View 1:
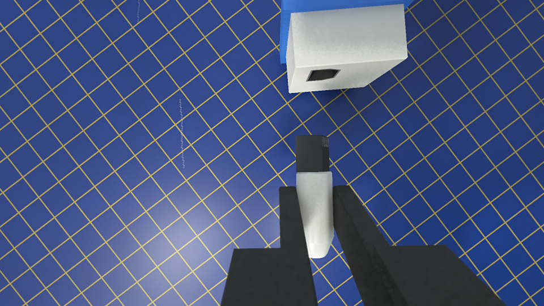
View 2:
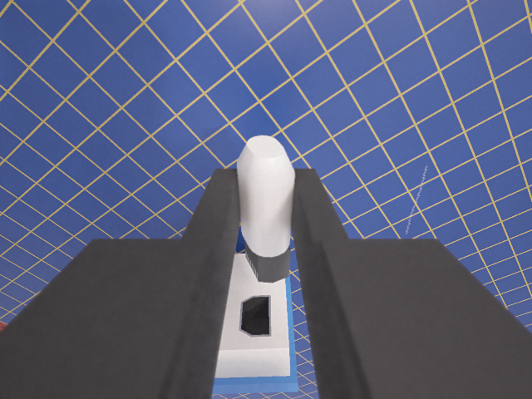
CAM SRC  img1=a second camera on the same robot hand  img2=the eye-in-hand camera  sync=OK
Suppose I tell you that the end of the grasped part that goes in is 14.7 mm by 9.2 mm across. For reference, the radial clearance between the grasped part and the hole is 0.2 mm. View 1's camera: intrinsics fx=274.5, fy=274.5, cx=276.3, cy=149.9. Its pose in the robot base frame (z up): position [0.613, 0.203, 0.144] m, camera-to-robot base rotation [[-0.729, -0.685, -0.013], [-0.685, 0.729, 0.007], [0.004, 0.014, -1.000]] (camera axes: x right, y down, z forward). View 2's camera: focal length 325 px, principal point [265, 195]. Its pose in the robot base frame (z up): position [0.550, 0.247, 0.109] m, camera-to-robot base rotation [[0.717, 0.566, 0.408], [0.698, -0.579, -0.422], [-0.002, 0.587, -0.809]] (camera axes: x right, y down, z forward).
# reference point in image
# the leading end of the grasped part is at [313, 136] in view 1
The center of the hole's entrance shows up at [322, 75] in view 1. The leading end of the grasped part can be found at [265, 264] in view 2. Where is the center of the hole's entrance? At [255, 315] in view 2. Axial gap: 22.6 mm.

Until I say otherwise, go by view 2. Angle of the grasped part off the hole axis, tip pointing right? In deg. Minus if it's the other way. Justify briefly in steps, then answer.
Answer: Tip at [265, 264]
30 mm back along its center line: [265, 192]
If it were straight, that would be at [257, 187]
The difference has a component of 6.5 px right
At about 3.8 px/mm, that's 6.5 / 3.8 = 1.7 mm
Its back end leans asin(1.7 / 30) = 3° that way, so its tip points left
=> -3
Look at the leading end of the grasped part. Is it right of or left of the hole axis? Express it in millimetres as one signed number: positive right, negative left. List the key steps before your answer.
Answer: Tip at [265, 264], hole at [255, 315]
Gap along the axis ≈ 22.6 mm
Pushed straight in, it lands at [269, 307]
Its miss has a component of 14.6 px right
Scale that way ≈ 2.8 px/mm
Offset = 14.6 / 2.8 = 5.2 mm
=> 5.2
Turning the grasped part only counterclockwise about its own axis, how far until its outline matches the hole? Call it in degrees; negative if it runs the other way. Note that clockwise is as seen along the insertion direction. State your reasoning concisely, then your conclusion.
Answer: Across its tip, its midline runs from [251, 269] to [278, 260]
Matched to the hole, that would run from [250, 264] to [279, 264]
So it's rolled about 25° counterclockwise
=> -25
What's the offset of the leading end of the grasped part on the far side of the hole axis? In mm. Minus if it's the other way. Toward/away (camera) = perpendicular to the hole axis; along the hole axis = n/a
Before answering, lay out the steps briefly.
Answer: View 2: tip at [265, 264], hole at [255, 315]
View 1: tip at [313, 136], hole at [322, 75]
Let g be the gap along the axis, d the offset away from view 2's camera, and s the offset to the right in view 2
s ≈ 5.2 mm
In view 2 it looks 14.4 mm out along the axis: 0.56 g + 0.83 d - 0.03 s = 14.4
In view 1 it looks 22.4 mm out along the axis: 0.97 g + 0.23 d - 0.02 s = 22.4
Solving: g = 22.7 mm, d = 2.2 mm
=> 2.2
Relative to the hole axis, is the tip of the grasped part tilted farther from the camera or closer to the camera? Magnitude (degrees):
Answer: 5° farther
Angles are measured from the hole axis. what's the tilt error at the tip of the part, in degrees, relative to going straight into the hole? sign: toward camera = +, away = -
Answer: -5°
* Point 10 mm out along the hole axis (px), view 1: [324, 101]
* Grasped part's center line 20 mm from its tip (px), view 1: [314, 189]
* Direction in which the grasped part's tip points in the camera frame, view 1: [-0.02, -1.00, 0.06]
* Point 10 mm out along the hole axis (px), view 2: [253, 297]
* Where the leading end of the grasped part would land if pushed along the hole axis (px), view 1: [308, 78]
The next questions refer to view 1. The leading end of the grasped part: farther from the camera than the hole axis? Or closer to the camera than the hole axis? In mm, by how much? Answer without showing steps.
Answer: 2.0 mm farther
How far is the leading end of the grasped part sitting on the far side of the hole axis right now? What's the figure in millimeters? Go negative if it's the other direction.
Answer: 2.0
